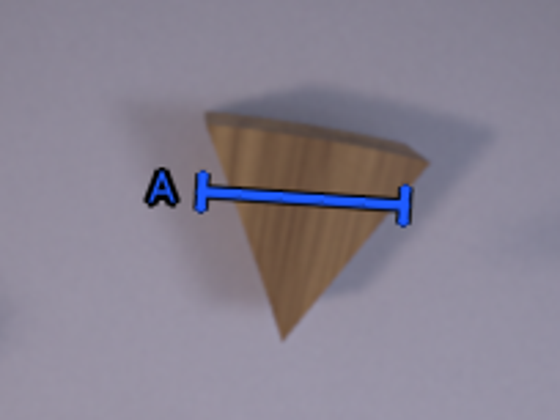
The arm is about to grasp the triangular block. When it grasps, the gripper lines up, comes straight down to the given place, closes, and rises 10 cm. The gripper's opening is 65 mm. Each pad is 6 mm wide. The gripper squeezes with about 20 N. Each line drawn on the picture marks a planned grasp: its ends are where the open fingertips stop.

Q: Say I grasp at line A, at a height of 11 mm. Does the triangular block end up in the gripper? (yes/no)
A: yes
